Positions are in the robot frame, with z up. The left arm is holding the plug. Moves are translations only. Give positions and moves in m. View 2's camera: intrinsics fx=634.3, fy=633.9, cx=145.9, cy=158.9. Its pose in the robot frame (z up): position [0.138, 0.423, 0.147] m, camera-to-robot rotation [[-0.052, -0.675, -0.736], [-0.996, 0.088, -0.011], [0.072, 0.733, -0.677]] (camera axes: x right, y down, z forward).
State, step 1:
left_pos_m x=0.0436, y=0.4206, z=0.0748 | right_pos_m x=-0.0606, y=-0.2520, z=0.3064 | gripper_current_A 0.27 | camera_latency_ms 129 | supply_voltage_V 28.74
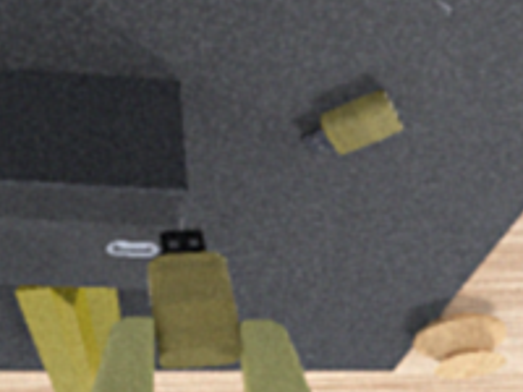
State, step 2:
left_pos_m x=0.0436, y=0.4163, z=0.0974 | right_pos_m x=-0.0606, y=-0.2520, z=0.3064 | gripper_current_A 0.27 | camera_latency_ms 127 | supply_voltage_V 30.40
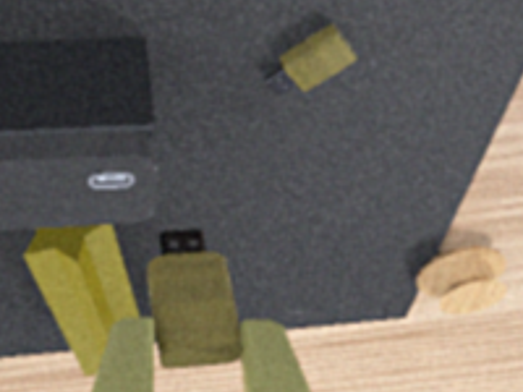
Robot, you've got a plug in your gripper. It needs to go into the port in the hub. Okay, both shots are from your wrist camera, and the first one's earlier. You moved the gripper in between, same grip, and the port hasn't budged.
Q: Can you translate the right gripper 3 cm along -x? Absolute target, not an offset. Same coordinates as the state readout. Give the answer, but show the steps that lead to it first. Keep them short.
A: Now at x=-0.0606, y=-0.2520, z=0.3064
Move by x=-0.0300, y=0.0000, z=0.0000
x: -0.0606 - 0.0300 = -0.0906
y: -0.2520 + 0.0000 = -0.2520
z: 0.3064 + 0.0000 = 0.3064
=> x=-0.0906, y=-0.2520, z=0.3064
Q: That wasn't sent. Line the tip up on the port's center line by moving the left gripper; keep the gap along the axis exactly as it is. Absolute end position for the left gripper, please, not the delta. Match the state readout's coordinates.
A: x=0.0247, y=0.4298, z=0.0974
